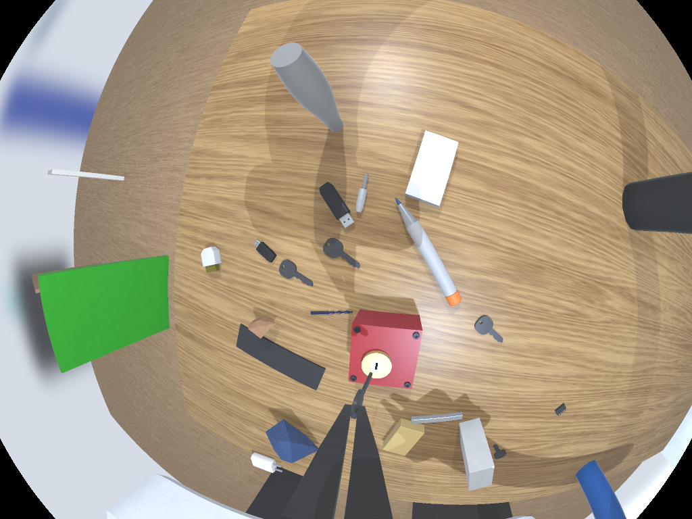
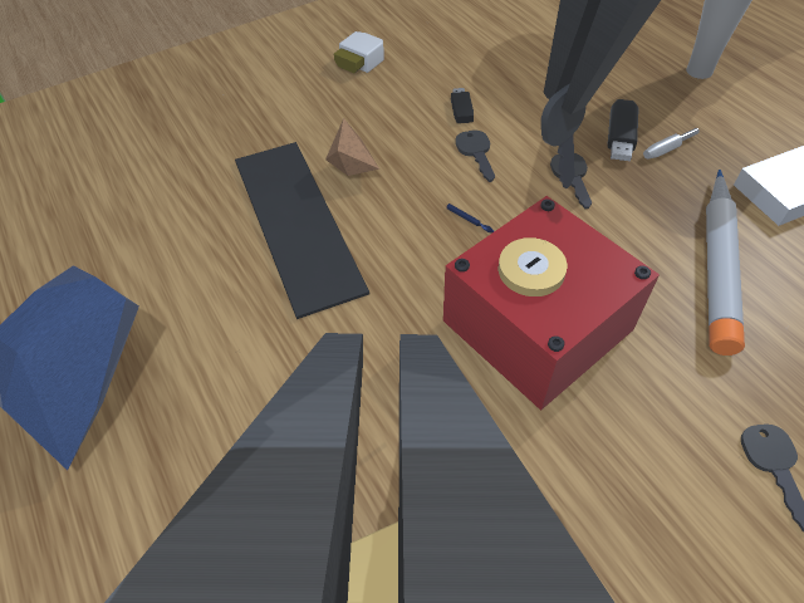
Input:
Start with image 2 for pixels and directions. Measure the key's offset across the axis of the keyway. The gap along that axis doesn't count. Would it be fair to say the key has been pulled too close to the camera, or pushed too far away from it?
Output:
pushed
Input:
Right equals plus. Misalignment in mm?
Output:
6.6 mm
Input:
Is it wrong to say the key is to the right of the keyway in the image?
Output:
No
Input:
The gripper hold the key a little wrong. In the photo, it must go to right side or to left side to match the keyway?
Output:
Left side
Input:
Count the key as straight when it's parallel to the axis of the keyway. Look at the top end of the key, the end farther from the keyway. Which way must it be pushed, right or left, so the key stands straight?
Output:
Right
